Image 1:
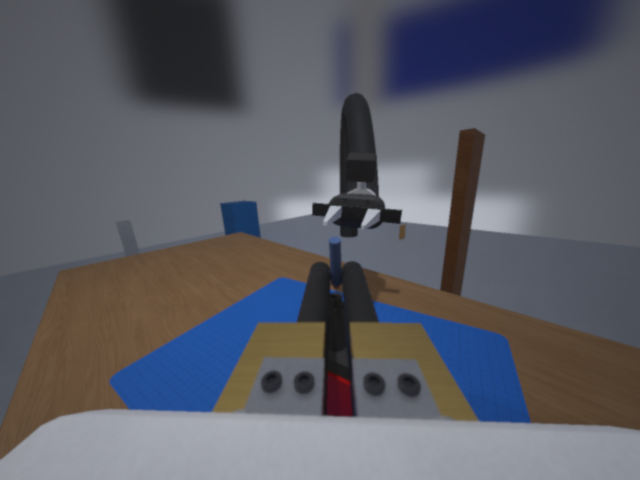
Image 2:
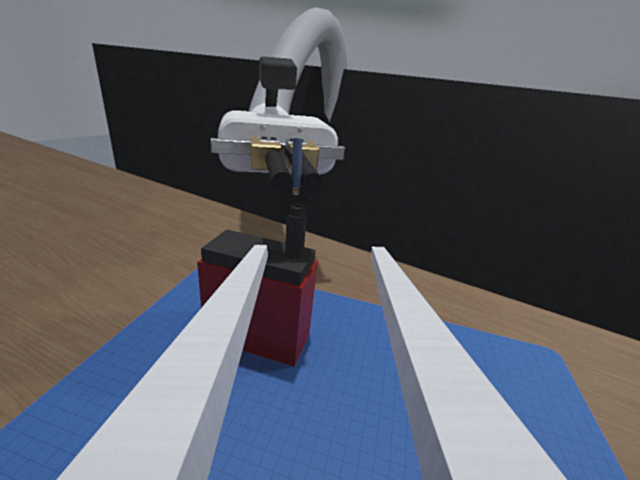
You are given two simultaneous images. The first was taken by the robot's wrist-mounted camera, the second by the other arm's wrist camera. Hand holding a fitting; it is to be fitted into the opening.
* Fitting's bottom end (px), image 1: (336, 287)
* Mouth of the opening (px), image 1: (334, 296)
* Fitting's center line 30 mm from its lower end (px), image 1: (335, 250)
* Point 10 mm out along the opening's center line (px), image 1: (334, 282)
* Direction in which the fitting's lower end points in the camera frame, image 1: [0.07, 0.83, 0.55]
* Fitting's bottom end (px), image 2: (295, 194)
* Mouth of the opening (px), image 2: (297, 206)
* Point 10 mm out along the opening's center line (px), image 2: (298, 192)
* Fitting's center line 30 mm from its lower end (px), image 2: (297, 149)
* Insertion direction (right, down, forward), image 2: [-0.10, 0.88, 0.46]
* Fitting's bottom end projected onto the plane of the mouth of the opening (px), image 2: (295, 204)
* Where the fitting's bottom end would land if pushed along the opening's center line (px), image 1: (336, 298)

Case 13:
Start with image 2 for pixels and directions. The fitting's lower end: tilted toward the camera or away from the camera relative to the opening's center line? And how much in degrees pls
Toward, 17°

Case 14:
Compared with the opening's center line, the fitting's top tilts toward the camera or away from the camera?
Away

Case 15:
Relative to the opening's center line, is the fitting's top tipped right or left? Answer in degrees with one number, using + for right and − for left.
-2

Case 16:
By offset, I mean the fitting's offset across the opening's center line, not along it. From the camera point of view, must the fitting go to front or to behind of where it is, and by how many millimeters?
To front, 2.1 mm

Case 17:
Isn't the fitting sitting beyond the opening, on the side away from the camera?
Yes

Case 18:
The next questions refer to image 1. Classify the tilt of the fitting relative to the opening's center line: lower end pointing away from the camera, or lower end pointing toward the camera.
Away

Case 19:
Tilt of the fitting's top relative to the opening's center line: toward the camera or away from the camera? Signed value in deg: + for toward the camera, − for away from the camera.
17
